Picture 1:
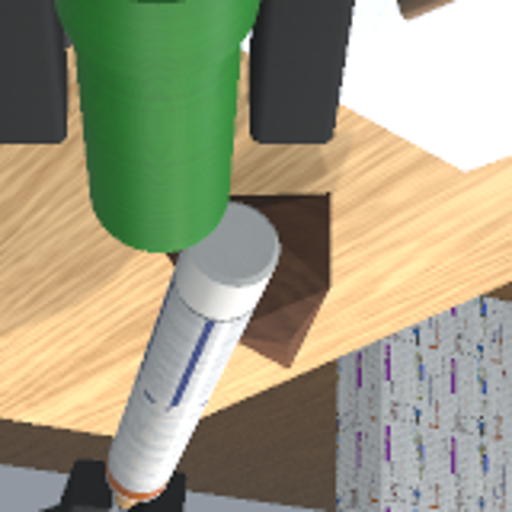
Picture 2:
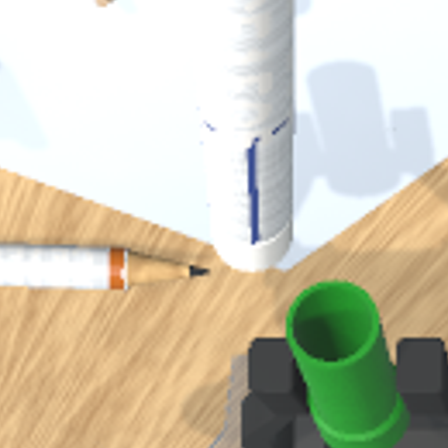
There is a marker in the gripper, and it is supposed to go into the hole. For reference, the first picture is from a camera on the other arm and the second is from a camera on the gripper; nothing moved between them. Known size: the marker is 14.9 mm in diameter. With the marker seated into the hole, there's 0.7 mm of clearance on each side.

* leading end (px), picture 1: [234, 241]
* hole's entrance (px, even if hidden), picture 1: [159, 188]
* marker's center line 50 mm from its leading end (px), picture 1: [180, 369]
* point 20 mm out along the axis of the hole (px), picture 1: [160, 256]
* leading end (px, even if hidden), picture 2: [252, 236]
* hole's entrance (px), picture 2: [332, 323]
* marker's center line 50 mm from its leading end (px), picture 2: [246, 106]
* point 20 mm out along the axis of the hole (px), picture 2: [318, 282]
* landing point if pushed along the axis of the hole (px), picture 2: [276, 295]
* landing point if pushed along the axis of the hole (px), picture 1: [244, 147]

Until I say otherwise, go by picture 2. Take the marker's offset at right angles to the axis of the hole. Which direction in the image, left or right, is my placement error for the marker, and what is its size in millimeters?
Left, 8.4 mm

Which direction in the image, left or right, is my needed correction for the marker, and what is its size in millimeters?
Right, 8.4 mm

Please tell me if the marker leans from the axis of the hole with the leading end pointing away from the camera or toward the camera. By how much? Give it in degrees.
away, 4.9°

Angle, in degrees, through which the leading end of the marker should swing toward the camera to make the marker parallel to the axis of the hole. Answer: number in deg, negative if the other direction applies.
4.9

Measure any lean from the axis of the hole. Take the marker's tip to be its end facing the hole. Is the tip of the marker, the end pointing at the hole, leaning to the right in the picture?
No

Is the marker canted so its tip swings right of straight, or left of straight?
Left

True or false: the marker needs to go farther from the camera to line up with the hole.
False

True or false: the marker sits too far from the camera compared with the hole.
True

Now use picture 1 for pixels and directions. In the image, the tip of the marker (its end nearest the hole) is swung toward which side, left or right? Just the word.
right

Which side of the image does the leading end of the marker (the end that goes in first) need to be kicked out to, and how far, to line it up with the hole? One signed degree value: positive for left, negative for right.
9.3°

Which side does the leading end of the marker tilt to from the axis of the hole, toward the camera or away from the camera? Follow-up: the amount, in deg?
away, 2.0°
